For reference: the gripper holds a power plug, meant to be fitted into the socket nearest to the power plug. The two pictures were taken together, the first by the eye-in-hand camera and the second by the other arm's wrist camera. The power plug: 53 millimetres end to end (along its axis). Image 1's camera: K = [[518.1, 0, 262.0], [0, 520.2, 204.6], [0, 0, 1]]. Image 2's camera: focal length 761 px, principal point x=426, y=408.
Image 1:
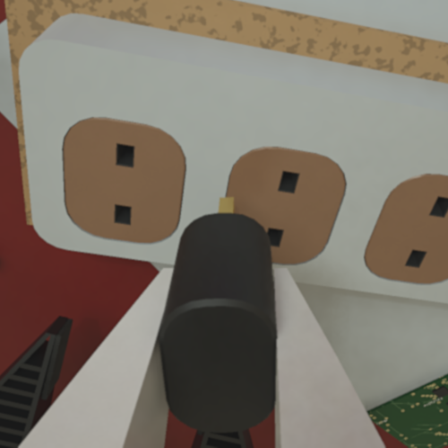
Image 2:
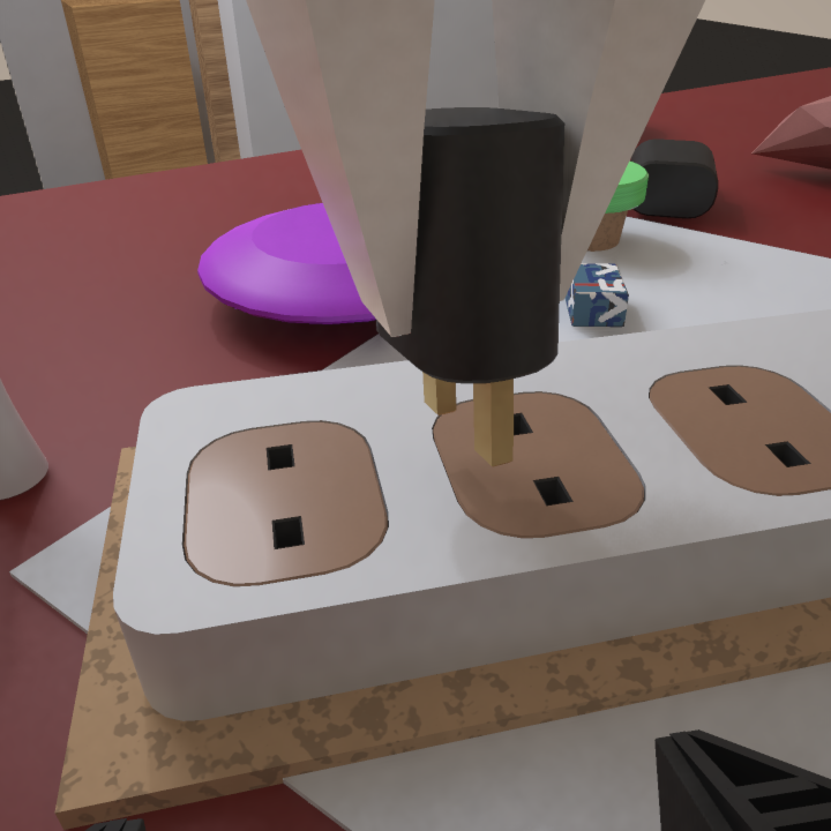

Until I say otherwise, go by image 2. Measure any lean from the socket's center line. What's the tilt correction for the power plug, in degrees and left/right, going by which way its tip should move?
3° left

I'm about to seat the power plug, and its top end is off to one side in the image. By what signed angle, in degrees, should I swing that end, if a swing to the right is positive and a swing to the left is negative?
3°

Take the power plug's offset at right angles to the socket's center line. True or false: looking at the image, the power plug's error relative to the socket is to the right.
False

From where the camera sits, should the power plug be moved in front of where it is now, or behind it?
behind

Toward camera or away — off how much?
9.4 mm toward the camera.

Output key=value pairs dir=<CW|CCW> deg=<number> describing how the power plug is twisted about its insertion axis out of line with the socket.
dir=CCW deg=11

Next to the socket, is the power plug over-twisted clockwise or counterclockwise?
counterclockwise

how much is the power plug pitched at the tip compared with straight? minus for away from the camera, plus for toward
+9°

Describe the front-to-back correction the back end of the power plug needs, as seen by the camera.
Leaning toward the camera
